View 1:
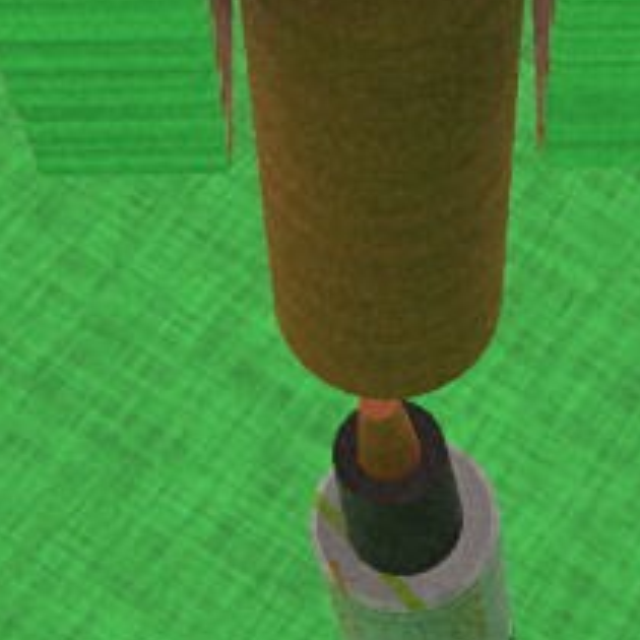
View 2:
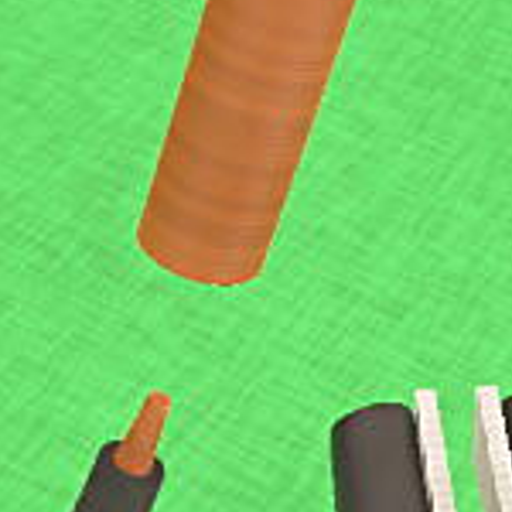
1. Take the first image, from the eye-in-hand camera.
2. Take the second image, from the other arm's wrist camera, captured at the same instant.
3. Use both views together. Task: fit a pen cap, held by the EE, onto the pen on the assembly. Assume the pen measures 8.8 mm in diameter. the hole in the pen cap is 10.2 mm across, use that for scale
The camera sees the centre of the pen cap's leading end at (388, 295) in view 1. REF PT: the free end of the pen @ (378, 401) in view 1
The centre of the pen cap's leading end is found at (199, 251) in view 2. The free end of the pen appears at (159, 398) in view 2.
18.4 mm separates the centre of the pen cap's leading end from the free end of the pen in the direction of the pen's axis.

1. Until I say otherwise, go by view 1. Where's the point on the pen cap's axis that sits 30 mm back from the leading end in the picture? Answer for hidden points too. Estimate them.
(383, 40)
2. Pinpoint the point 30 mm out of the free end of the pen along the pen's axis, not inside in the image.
(334, 199)
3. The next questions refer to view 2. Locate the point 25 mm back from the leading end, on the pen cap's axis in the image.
(269, 33)
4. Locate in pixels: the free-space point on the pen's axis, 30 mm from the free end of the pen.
(257, 165)
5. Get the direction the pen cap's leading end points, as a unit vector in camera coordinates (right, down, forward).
[-0.27, 0.83, 0.48]
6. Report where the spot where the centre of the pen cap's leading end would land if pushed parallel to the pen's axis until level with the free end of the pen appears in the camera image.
(141, 389)
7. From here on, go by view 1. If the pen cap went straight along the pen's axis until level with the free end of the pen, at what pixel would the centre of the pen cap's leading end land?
(409, 410)
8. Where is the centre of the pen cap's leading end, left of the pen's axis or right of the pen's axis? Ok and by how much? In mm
Right, 1.9 mm
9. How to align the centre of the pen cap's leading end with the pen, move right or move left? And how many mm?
Left, 1.9 mm
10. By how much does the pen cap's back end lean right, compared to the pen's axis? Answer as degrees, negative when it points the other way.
+4.0
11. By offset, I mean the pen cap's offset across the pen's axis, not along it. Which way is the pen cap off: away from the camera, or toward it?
toward
